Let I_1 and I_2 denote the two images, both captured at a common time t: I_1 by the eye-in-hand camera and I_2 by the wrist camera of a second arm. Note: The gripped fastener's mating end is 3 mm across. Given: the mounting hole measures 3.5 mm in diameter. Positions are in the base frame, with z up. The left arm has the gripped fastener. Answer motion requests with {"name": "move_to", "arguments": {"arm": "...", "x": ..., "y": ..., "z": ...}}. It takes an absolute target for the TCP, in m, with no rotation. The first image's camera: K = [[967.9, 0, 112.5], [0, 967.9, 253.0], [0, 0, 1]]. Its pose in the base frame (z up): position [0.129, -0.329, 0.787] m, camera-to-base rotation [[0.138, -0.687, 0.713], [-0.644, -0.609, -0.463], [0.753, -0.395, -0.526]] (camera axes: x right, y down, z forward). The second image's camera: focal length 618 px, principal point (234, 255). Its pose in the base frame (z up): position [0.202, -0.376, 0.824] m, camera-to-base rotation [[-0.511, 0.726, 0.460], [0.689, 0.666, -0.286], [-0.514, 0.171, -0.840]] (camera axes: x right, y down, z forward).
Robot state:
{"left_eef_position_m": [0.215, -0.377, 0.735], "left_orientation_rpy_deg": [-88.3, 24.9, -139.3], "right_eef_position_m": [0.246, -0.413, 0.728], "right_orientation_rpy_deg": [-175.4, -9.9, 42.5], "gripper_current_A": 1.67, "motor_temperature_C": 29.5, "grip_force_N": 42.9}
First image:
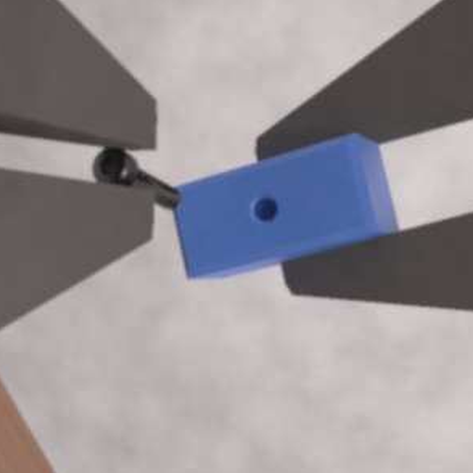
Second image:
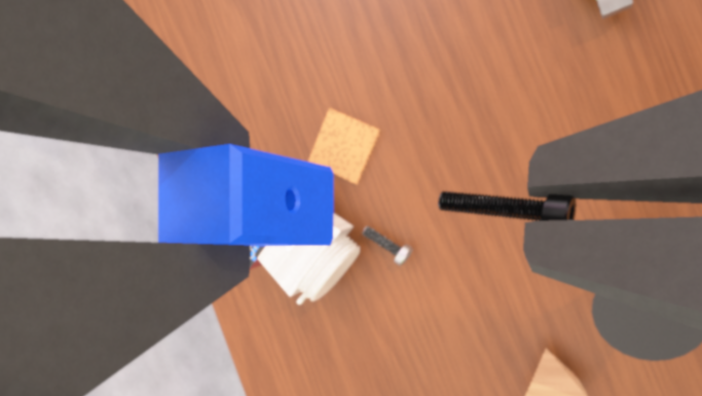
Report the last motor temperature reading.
29.5 C
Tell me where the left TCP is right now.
[0.215, -0.377, 0.735]
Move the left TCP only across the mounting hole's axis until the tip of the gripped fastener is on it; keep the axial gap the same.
{"name": "move_to", "arguments": {"arm": "left", "x": 0.214, "y": -0.379, "z": 0.739}}
